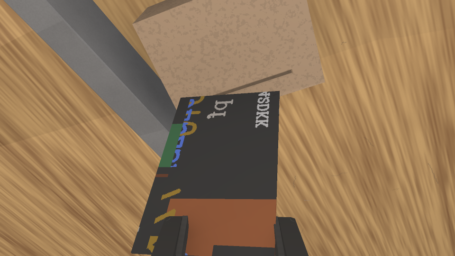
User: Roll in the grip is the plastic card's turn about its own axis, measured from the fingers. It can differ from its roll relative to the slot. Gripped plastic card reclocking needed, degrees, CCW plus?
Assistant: -12°

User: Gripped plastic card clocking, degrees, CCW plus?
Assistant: +12°

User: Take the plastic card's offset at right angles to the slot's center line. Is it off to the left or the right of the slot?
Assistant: left

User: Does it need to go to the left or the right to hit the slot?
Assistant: right

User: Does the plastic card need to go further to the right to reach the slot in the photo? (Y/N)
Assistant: Y

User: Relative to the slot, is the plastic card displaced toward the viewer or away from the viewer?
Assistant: Toward the viewer

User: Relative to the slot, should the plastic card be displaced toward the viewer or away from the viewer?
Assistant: Away from the viewer

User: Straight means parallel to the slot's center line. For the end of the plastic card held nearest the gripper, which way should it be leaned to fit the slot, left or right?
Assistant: right

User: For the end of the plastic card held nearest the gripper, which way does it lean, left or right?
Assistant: left

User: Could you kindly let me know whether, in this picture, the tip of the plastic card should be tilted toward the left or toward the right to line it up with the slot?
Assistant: The tip should be tilted toward the left.

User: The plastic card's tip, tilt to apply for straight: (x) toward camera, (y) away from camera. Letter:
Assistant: y

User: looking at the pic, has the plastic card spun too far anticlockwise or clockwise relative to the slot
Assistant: clockwise

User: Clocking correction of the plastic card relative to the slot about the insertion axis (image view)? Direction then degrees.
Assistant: CCW 9 deg
